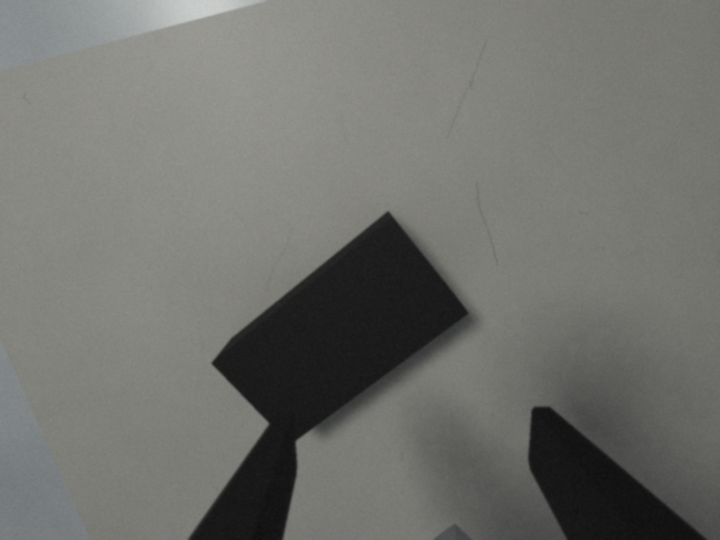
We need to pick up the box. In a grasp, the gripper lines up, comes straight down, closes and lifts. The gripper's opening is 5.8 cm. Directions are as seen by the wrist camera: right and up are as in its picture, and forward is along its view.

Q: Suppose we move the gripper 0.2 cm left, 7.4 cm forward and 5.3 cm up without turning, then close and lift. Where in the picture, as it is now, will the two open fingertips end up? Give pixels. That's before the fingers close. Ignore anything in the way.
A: (318, 245) and (455, 241)

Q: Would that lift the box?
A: No

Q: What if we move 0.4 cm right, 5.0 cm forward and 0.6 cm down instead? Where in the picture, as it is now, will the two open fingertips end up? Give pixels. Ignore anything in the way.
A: (327, 401) and (485, 398)

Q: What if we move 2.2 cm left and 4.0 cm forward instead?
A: (250, 392) and (418, 388)

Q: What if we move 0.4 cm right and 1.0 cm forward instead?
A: (314, 424) and (528, 420)
